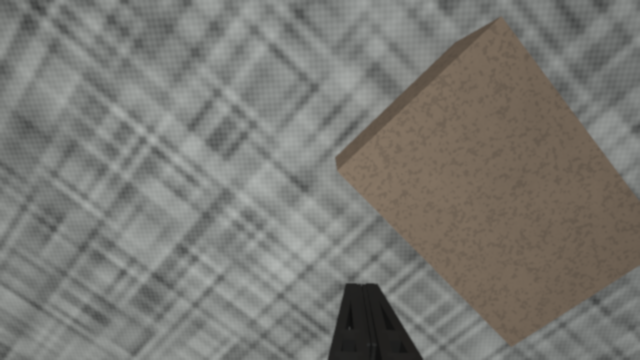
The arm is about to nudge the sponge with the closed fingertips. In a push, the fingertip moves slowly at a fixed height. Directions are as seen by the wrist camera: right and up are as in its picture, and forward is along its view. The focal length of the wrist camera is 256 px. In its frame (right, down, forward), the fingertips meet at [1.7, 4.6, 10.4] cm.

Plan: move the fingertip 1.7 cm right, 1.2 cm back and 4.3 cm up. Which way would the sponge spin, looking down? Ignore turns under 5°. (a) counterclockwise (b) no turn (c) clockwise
c

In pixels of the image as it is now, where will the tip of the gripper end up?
[413, 189]

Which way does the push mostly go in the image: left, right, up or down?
up
